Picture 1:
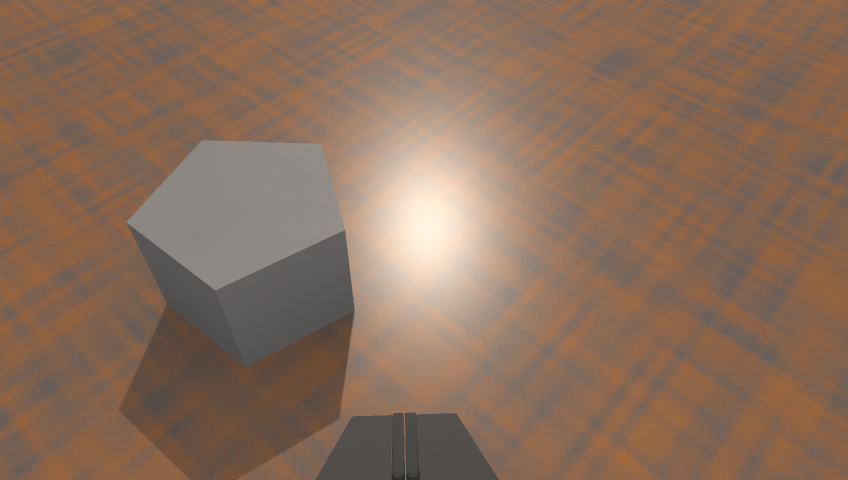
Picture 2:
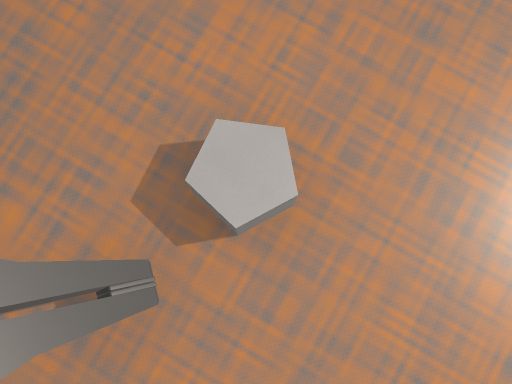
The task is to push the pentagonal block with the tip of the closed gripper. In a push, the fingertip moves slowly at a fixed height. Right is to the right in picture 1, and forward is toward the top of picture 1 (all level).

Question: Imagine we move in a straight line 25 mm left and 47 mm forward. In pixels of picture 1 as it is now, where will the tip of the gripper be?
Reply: (298, 242)

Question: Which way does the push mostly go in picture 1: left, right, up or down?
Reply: up

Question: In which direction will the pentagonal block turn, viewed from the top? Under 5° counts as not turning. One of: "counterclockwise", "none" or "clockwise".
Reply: counterclockwise
